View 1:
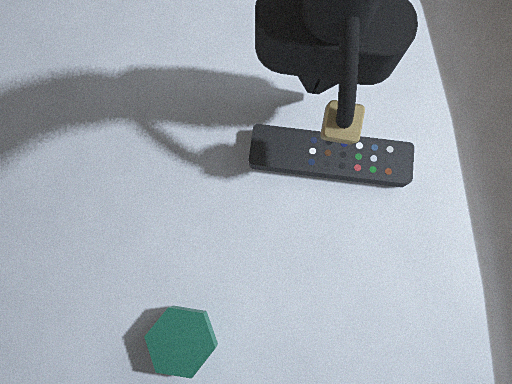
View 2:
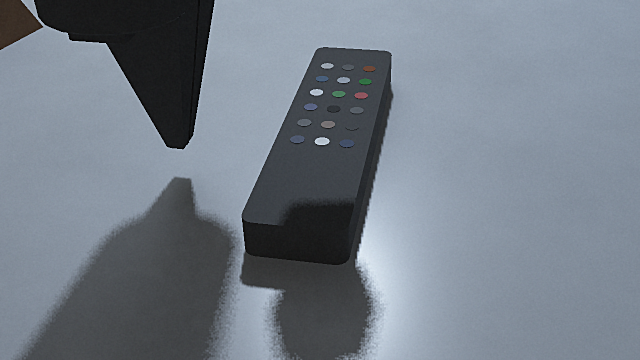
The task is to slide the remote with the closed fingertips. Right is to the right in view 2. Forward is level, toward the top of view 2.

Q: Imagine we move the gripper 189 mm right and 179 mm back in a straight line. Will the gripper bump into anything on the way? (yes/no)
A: yes
